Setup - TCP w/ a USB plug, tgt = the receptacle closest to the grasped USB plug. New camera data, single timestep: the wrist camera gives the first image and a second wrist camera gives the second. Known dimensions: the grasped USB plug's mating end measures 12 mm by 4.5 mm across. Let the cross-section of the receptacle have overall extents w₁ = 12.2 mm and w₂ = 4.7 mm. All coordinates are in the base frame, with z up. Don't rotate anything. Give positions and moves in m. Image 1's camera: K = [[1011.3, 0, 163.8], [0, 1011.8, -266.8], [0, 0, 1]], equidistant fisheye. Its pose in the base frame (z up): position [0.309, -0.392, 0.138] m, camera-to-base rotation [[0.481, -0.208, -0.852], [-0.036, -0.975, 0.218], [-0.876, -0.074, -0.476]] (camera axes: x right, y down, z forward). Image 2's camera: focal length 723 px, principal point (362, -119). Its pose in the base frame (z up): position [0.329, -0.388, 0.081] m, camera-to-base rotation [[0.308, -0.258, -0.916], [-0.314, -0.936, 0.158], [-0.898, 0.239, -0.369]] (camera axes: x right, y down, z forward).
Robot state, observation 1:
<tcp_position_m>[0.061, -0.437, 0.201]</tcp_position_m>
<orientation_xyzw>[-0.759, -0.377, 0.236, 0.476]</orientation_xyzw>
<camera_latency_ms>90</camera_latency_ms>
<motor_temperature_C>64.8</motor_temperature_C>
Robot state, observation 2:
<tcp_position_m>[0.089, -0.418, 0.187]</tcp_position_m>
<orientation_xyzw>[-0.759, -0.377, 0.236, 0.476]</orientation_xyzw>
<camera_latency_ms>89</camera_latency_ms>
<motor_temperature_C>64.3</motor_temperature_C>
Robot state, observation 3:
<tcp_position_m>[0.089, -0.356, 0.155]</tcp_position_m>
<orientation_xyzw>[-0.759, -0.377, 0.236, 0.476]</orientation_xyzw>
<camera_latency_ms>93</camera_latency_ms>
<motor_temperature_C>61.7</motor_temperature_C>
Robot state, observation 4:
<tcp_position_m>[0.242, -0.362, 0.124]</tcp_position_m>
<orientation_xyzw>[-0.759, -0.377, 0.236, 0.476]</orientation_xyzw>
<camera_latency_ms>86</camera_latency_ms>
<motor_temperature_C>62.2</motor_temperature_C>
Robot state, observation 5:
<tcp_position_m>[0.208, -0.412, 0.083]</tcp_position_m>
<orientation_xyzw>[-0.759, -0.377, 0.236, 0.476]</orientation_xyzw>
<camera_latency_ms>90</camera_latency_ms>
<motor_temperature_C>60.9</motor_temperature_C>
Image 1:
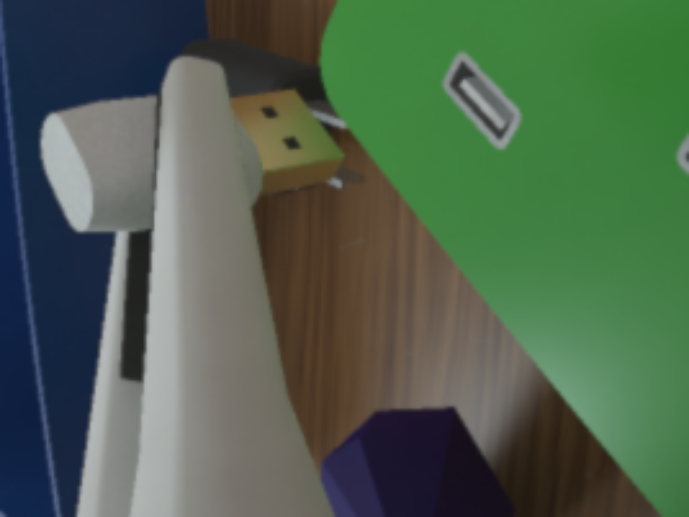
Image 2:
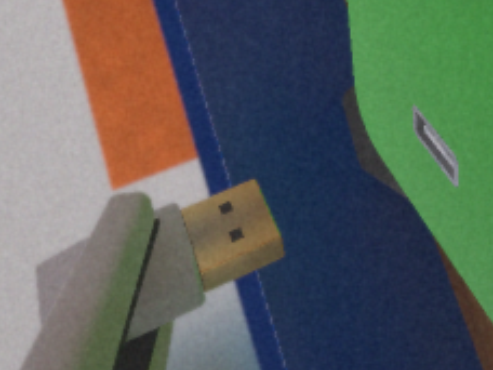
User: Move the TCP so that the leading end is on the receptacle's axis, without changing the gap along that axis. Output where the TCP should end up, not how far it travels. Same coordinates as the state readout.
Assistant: [0.208, -0.412, 0.083]
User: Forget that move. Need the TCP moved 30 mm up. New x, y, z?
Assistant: [0.208, -0.412, 0.113]
